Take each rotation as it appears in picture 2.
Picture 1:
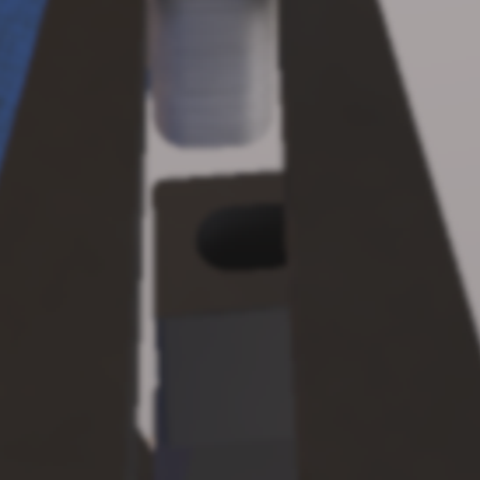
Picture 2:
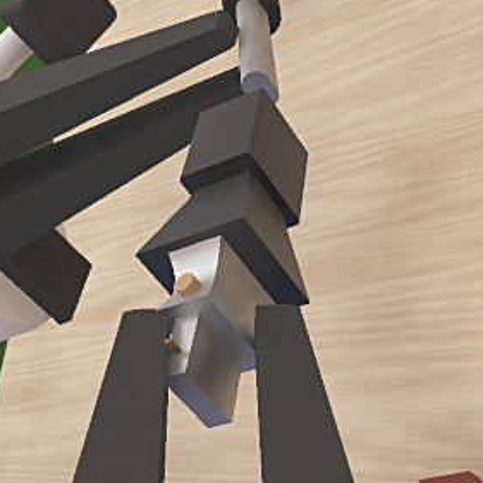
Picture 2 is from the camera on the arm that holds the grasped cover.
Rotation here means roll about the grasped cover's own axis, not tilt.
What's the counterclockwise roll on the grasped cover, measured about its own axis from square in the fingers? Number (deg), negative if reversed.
32.3
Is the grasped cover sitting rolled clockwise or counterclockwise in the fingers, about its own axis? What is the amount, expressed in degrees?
32.3° counterclockwise
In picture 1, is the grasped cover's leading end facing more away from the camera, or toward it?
toward
